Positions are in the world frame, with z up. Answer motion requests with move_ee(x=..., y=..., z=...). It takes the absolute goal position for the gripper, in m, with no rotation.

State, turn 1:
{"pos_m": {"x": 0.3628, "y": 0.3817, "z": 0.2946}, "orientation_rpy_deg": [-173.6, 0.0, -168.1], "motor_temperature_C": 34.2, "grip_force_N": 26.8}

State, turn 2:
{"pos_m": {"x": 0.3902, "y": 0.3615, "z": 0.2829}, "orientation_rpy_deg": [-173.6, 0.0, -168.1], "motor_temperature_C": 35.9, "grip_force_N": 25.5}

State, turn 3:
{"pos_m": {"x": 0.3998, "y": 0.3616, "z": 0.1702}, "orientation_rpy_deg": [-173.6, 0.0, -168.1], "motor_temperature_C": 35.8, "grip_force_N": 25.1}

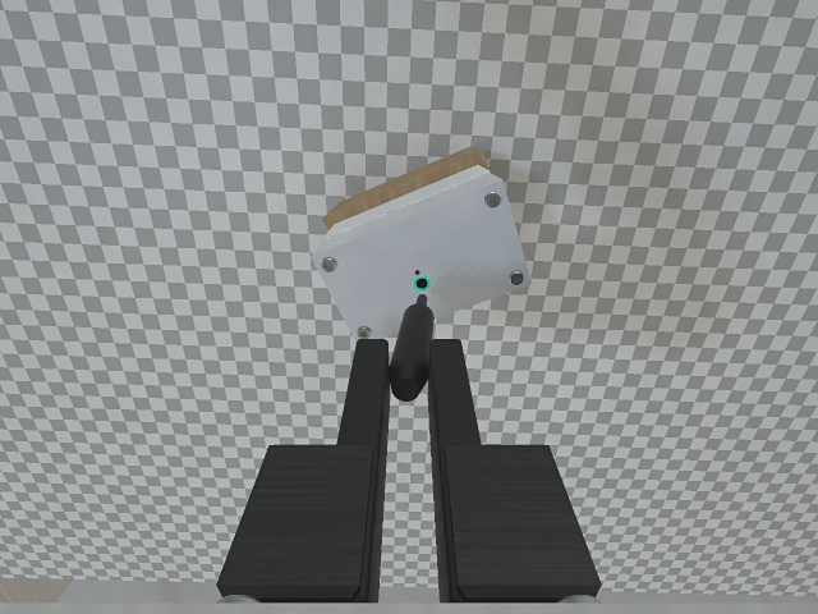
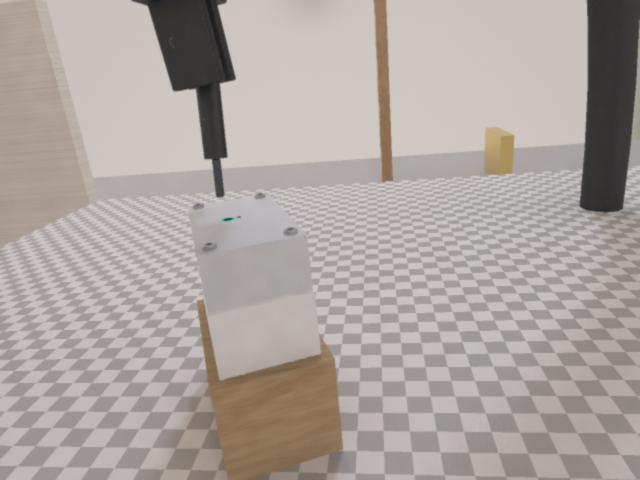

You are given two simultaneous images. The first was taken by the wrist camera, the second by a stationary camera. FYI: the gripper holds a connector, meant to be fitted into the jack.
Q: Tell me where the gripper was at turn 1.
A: {"x": 0.3628, "y": 0.3817, "z": 0.2946}
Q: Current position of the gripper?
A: {"x": 0.3998, "y": 0.3616, "z": 0.1702}
